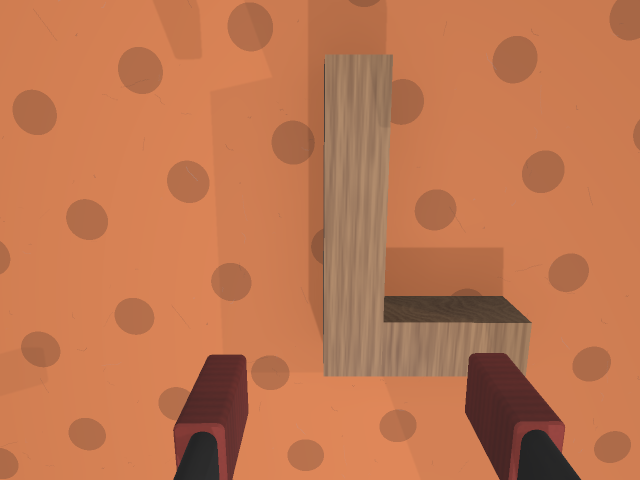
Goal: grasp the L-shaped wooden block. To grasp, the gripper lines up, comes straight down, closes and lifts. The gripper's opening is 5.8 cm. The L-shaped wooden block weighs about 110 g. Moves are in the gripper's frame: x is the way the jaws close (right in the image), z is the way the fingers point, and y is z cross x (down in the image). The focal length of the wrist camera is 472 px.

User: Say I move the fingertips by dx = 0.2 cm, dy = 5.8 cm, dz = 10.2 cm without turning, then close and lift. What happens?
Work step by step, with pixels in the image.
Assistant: Open fingertips: (285, 381) and (400, 381)
Their height above the table: 1.6 cm
Way in: clear.
Between the pads: nothing. They close 0.5 cm to the side of it.
Answer: The fingers miss it, and close on air.

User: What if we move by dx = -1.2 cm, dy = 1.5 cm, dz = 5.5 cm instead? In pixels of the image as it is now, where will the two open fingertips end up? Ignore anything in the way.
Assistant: (239, 344) and (389, 343)
